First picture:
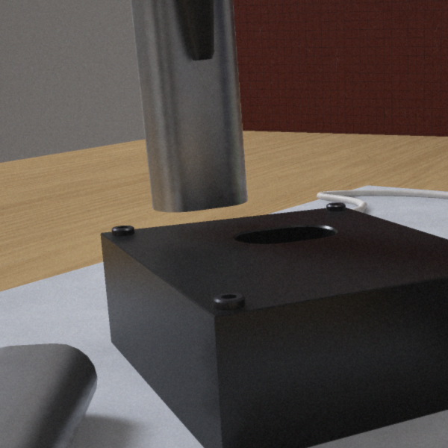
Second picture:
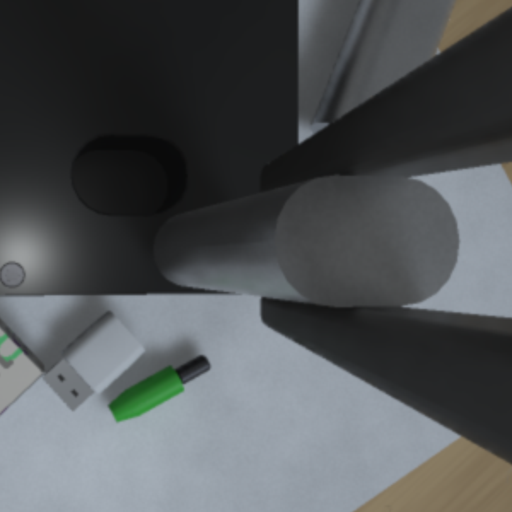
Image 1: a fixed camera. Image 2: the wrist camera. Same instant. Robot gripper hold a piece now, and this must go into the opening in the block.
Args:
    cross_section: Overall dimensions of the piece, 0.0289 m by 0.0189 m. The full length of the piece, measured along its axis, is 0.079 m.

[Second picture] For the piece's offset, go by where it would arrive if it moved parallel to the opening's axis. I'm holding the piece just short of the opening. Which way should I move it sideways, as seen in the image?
Left.
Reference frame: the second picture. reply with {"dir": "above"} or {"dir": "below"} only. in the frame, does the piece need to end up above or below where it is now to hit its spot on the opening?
{"dir": "above"}
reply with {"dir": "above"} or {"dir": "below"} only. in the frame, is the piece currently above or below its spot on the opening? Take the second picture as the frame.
{"dir": "below"}
